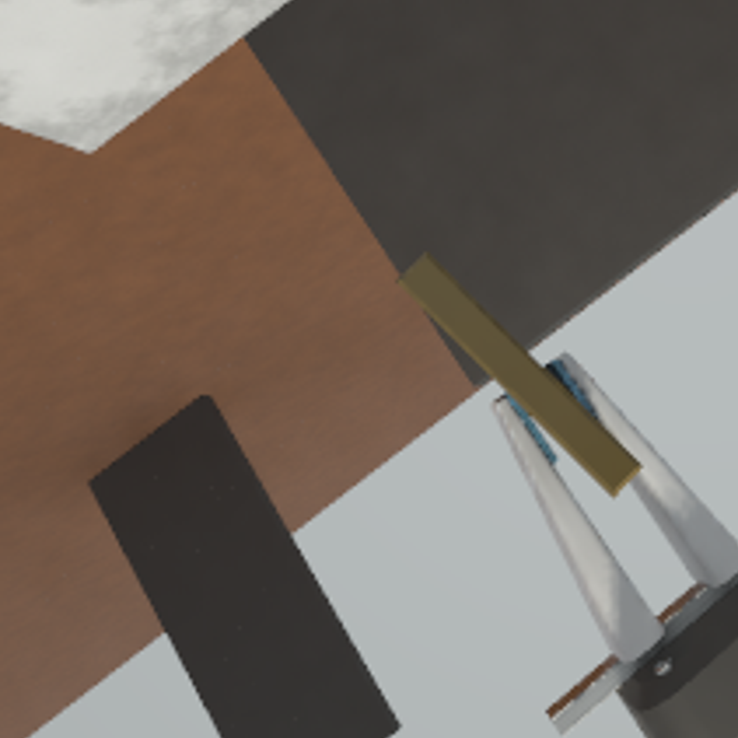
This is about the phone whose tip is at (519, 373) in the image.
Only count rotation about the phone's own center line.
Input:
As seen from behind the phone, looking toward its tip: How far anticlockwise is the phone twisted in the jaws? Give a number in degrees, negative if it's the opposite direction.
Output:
-11

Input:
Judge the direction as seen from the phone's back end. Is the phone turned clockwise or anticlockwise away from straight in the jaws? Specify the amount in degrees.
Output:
Clockwise, 11°

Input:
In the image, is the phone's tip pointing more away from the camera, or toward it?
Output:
Toward

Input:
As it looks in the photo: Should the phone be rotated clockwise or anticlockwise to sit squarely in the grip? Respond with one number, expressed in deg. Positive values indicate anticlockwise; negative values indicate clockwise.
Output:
-11
